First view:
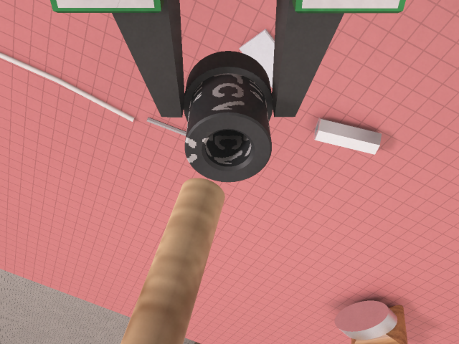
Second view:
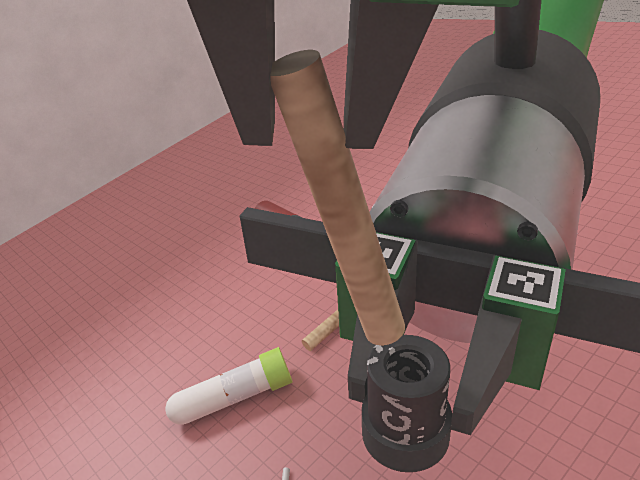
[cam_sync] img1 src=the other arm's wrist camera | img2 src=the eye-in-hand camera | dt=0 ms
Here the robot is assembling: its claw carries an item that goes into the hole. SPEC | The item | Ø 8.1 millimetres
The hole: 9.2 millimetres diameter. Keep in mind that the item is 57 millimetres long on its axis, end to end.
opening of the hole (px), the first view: (228, 150)
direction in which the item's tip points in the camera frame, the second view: [0.30, 0.76, 0.58]

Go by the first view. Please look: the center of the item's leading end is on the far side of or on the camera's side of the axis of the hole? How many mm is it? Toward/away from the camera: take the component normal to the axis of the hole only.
2.2 mm to the far side

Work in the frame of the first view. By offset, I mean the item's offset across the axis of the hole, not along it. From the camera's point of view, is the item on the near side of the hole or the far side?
The far side.

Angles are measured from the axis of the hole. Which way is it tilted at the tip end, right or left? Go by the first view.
right

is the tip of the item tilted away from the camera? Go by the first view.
no

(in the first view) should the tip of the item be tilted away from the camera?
yes
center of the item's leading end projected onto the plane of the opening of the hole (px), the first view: (205, 158)
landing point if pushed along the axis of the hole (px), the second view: (384, 364)
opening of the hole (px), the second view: (408, 363)
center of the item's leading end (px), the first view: (203, 193)

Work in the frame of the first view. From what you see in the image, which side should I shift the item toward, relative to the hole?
The right
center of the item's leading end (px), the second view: (385, 329)
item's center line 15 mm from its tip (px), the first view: (179, 264)
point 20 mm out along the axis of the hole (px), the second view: (411, 291)
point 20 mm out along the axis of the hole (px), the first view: (228, 226)
